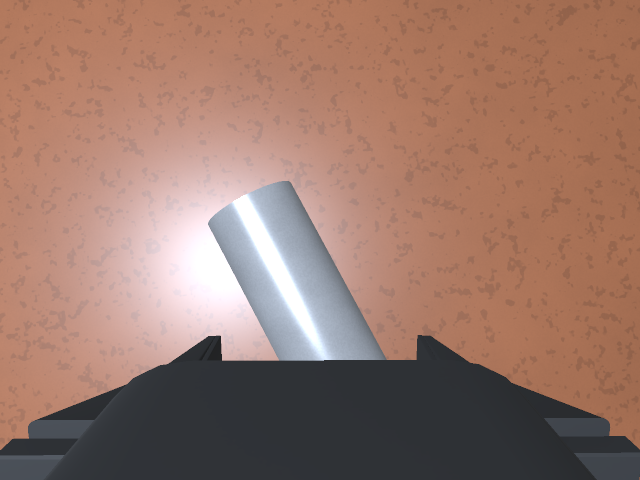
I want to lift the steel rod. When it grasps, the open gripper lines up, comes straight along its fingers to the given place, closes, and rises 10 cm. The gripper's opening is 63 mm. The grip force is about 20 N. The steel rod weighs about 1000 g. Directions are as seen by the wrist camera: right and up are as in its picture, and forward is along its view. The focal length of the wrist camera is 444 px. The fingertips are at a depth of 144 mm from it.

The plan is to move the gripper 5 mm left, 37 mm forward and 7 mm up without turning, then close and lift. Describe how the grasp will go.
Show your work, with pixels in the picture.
Open fingertips: (229, 314) and (384, 313)
Their height above the table: 29 mm
Way in: clear.
The fingers overlap it by 13 mm from their tips.
They meet a corner or a slope.
That's too steep for friction to hold.
Answer: It slips out of the fingers as they lift.
